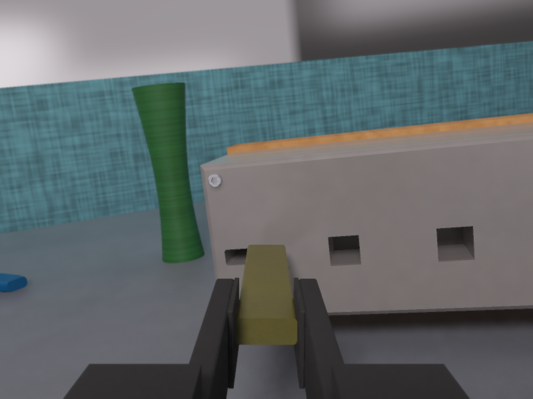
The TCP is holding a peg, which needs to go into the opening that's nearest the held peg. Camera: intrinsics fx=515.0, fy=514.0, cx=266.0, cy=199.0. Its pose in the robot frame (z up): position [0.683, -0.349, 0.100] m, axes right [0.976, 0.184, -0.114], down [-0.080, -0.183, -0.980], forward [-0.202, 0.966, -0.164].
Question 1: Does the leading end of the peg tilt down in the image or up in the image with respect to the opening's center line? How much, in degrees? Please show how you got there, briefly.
Leading end at x=266, y=253
50 mm back along its center line: x=266, y=305
If it were straight, that would be at x=226, y=314
The difference has a component of 9.9 px up in the image
At about 4.07 px/mm, that's 9.9 / 4.07 = 2.4 mm
Its tail end leans asin(2.4 / 50) = 3° that way, so its leading end points down in the image
So: Down, 3°

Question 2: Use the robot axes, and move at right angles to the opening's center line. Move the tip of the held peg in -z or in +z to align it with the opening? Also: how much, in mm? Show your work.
Move right ≈ -10.6 mm, along [0.99, 0.00, -0.12]
Move down in the image ≈ 5.0 mm, along [-0.12, 0.00, -0.99]
z: -10.6 × -0.12 + 5.0 × -0.99 = -3.7 mm
So: -z, 3.7 mm

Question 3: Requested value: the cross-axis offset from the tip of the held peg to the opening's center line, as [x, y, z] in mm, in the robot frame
[-11.1, 0.0, -3.7]

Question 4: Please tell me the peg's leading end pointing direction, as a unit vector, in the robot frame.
[-0.19, 0.98, -0.03]

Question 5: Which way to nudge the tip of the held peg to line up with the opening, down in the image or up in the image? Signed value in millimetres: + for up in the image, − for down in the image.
-5.0

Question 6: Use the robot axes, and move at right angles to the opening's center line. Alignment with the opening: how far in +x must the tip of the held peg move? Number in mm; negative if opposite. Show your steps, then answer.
Move right ≈ -10.6 mm, along [0.99, 0.00, -0.12]
Move down in the image ≈ 5.0 mm, along [-0.12, 0.00, -0.99]
x: -10.6 × 0.99 + 5.0 × -0.12 = -11.1 mm
So: -11.1

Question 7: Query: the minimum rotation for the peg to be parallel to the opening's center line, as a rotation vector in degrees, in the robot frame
[2, 0, -11]

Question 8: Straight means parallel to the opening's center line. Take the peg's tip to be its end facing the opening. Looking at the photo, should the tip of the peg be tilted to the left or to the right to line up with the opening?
To the right.

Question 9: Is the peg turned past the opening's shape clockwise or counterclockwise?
clockwise

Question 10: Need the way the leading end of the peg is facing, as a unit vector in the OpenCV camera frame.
[0.00, -0.14, 0.99]

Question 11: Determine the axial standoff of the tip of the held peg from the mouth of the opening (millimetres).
10.5 mm

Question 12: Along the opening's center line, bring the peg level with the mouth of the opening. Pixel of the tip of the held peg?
x=272, y=244
